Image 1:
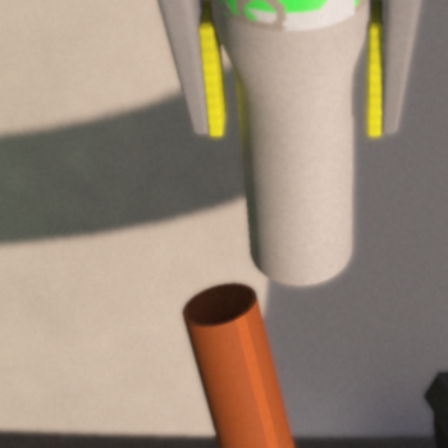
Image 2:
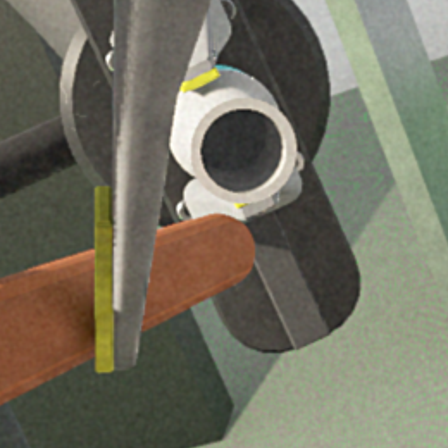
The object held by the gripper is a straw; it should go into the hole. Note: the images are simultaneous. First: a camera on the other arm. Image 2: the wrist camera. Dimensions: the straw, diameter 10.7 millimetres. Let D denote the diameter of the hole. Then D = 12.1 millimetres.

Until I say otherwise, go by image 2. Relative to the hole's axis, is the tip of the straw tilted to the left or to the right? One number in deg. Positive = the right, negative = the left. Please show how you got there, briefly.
Tip at (218, 250)
50 mm back along its center line: (92, 301)
If it were straight, that would be at (245, 328)
The difference has a component of 152.7 px to the left
At about 9.42 px/mm, that's 152.7 / 9.42 = 16.2 mm
Its tail end leans asin(16.2 / 50) = 19° that way, so its tip points to the right
So: +19

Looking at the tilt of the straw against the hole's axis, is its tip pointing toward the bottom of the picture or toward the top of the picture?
down

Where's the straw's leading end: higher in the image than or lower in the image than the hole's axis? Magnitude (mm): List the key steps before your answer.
Tip at (218, 250), hole at (243, 151)
Gap along the axis ≈ 1.9 mm
Pushed straight in, it lands at (217, 248)
Its miss has a component of 97.5 px toward the bottom of the picture
Scale that way ≈ 7.03 px/mm
Offset = 97.5 / 7.03 = 13.9 mm
So: 13.9 mm lower
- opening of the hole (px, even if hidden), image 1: (301, 246)
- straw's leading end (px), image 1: (219, 304)
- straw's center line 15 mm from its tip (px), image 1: (242, 392)
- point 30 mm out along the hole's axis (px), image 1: (305, 376)
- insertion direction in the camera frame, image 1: [0.00, -0.81, -0.59]
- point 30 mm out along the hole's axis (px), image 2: (262, 174)
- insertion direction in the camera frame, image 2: [0.03, -0.17, 0.99]
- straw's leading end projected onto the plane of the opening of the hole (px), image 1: (218, 294)
